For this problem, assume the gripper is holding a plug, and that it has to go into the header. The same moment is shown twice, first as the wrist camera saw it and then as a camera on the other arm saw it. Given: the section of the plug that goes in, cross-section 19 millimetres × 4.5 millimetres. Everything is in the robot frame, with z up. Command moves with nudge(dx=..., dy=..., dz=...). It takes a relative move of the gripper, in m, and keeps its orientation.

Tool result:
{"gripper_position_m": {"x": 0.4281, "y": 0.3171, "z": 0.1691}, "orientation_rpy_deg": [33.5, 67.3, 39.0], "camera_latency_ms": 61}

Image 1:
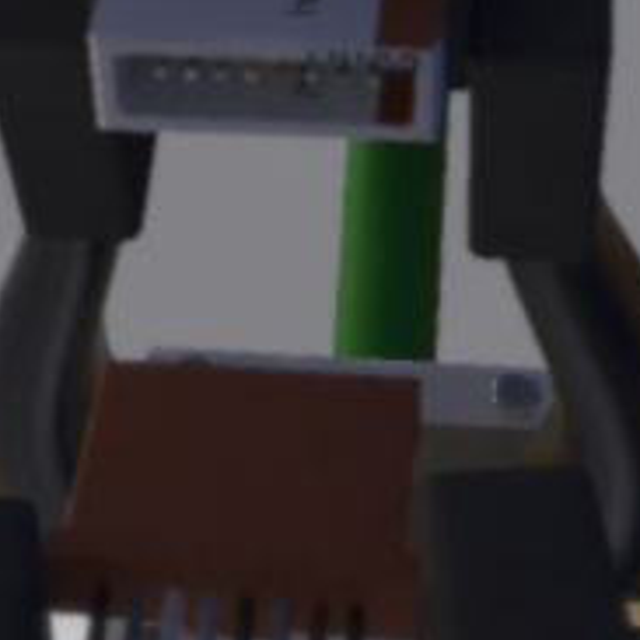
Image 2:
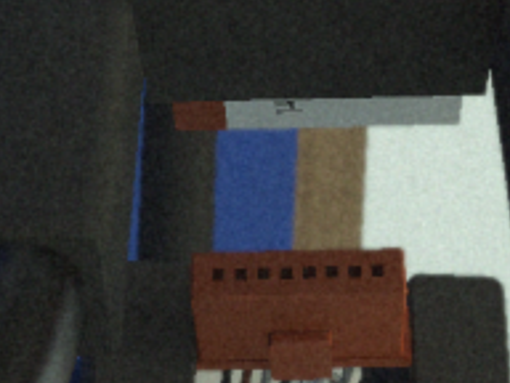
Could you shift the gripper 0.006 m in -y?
nudge(dx=0.0000, dy=-0.0060, dz=0.0000)
